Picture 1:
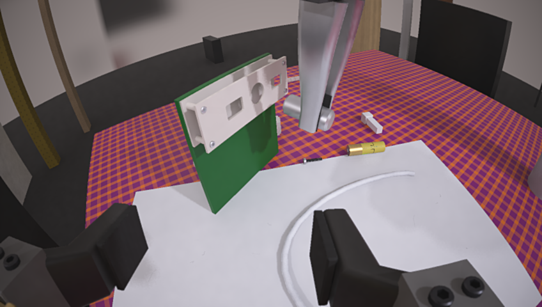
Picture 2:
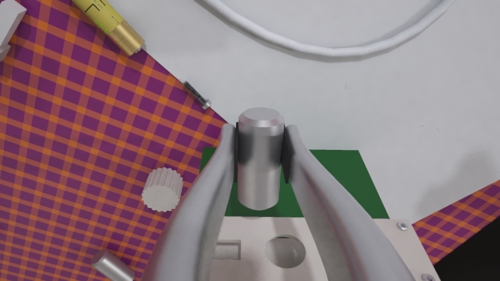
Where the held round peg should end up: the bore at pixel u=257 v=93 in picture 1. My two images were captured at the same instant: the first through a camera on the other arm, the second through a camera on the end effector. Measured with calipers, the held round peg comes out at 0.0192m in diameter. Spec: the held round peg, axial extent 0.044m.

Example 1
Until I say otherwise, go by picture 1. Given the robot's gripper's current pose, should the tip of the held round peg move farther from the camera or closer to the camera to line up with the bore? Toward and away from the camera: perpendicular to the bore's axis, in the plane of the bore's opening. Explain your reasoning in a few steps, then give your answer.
Picture 1: tip at [287, 103], bore at [257, 93]
Picture 2: tip at [258, 200], bore at [285, 250]
Let g be the gap along the axis, d the offset away from picture 1's camera, and s the offset downward in picture 1
s ≈ 2.9 mm
In picture 1 it looks 27.7 mm out along the axis: 0.81 g + 0.58 d = 27.7
In picture 2 it looks -15.5 mm across the axis (right is positive): -0.94 d + 0.33 s = -15.5
Solving: g = 21.7 mm, d = 17.5 mm
Answer: closer

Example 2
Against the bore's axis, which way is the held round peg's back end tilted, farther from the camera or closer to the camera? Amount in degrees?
5° farther

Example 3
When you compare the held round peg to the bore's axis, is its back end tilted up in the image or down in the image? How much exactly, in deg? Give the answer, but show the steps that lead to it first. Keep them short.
Tip at [287, 103]
30 mm back along its center line: [316, 115]
If it were straight, that would be at [317, 110]
The difference has a component of 4.9 px down in the image
At about 1.16 px/mm, that's 4.9 / 1.16 = 4.2 mm
Its back end leans asin(4.2 / 30) = 8° that way, so its tip points up in the image
Answer: 8° down
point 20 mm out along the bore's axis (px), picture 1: [276, 97]
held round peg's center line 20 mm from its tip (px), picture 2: [259, 163]
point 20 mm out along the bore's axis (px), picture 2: [288, 221]
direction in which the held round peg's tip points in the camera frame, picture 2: [-0.01, 0.91, 0.42]
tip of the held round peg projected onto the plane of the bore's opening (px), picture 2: [256, 230]
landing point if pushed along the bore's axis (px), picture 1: [267, 98]
